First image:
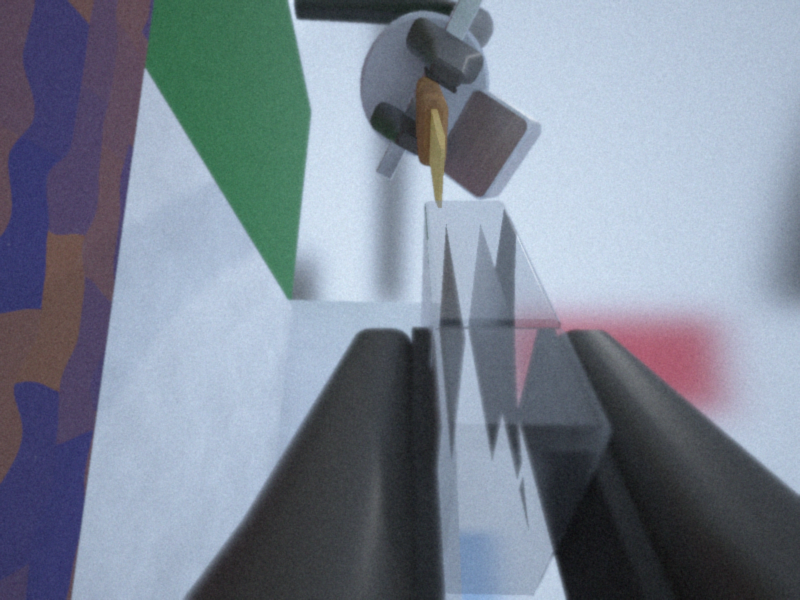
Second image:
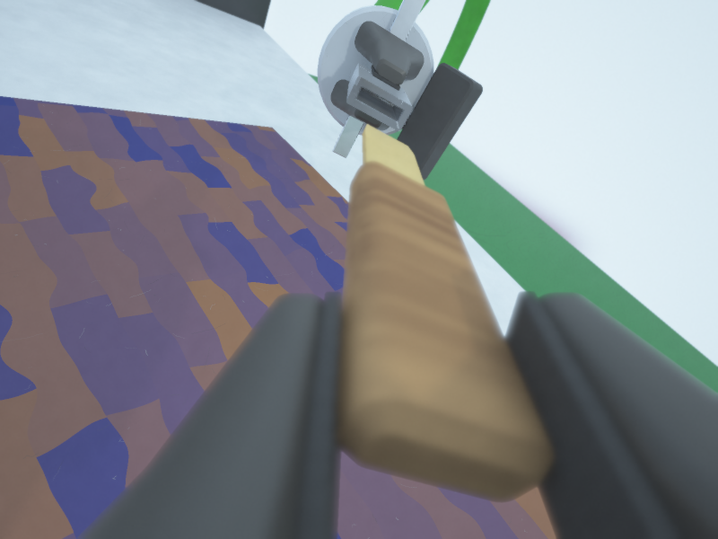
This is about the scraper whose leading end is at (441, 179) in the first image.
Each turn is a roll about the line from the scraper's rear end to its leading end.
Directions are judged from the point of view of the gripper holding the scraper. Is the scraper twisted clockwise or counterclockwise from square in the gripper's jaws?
clockwise
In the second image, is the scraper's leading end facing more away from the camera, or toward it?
away
